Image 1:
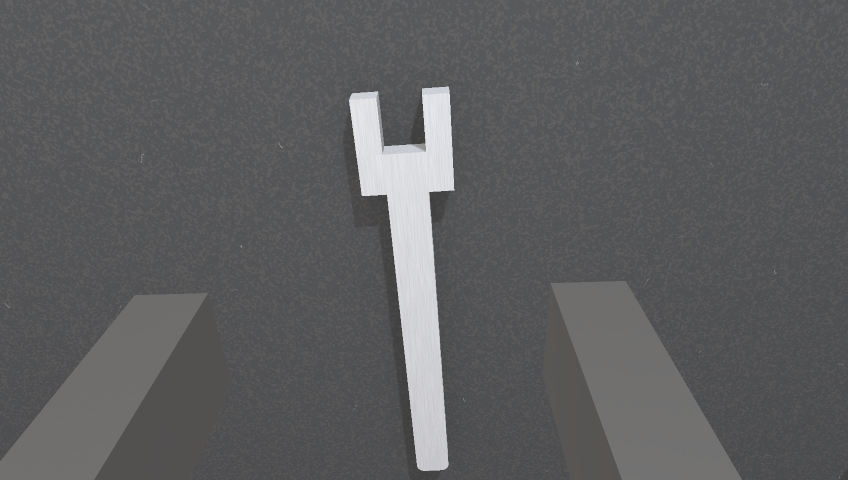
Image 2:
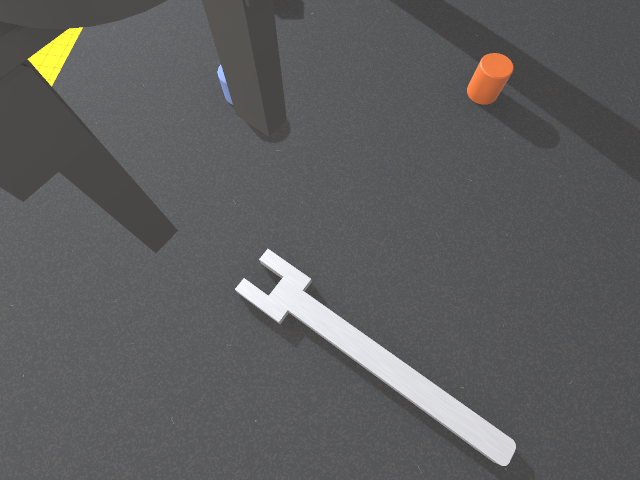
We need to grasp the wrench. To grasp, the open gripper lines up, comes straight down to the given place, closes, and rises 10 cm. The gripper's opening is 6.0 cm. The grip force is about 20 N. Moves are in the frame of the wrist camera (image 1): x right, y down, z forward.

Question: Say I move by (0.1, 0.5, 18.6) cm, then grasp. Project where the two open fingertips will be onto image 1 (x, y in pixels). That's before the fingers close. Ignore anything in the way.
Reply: (354, 284) and (469, 281)

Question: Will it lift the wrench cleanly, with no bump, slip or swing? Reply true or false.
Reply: true

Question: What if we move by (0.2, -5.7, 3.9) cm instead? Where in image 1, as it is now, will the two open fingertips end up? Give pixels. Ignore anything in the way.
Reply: (284, 87) and (519, 79)

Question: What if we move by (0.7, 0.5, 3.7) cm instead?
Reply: (301, 332) and (540, 325)

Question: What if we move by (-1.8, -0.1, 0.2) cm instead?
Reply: (129, 328) and (447, 319)

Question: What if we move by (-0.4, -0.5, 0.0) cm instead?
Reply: (200, 310) and (523, 301)

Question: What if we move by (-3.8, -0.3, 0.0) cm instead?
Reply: (15, 319) and (336, 310)

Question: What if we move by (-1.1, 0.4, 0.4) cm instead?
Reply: (174, 354) and (484, 346)
